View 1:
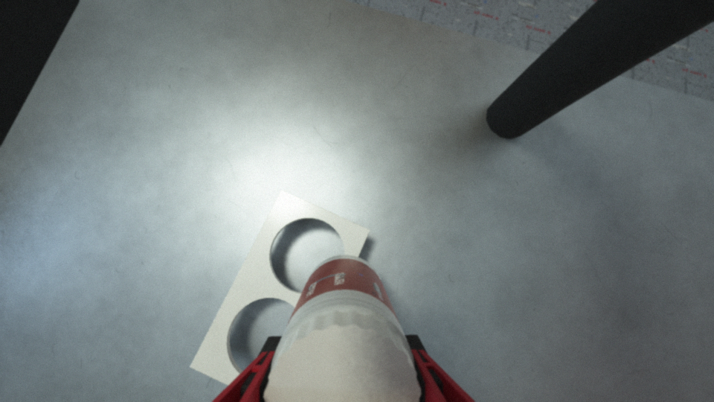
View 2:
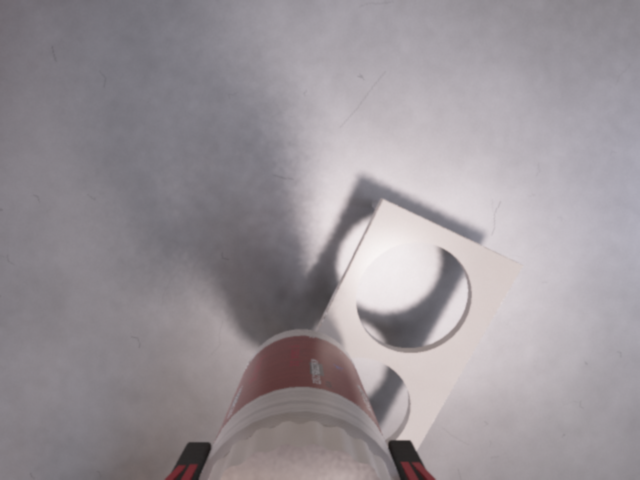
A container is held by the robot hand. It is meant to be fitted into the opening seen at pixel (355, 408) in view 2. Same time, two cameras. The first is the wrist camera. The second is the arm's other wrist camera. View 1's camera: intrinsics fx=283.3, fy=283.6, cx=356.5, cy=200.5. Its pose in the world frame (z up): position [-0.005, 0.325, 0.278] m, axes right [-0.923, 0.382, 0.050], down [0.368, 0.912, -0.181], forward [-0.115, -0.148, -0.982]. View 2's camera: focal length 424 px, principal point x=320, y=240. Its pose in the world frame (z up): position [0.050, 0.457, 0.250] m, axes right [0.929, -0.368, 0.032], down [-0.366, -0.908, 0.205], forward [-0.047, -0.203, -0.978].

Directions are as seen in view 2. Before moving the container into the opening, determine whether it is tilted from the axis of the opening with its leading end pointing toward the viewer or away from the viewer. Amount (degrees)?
Away, 11°
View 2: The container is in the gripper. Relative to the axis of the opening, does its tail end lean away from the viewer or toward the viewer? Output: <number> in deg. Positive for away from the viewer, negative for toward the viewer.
-11
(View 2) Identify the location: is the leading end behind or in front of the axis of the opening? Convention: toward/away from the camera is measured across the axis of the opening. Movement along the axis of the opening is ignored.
In front
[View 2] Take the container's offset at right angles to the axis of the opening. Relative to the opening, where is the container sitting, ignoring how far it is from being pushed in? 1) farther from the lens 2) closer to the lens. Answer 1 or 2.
2
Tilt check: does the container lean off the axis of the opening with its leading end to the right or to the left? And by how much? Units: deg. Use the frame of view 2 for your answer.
Left, 2°
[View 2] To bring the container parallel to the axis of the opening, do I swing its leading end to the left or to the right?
Right
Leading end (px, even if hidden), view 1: x=344, y=292
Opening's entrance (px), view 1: x=307, y=254
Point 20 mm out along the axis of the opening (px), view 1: x=304, y=255
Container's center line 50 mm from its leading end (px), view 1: x=344, y=322
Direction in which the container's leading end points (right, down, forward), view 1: [-0.04, -0.01, 1.00]
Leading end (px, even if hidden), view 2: x=300, y=385
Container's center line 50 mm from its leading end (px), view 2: x=300, y=433
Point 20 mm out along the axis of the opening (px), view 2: x=360, y=431
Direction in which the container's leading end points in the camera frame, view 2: [-0.04, -0.01, 1.00]
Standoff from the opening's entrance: 21.8 mm
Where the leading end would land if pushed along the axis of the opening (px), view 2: x=301, y=364
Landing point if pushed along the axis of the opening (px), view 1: x=344, y=288
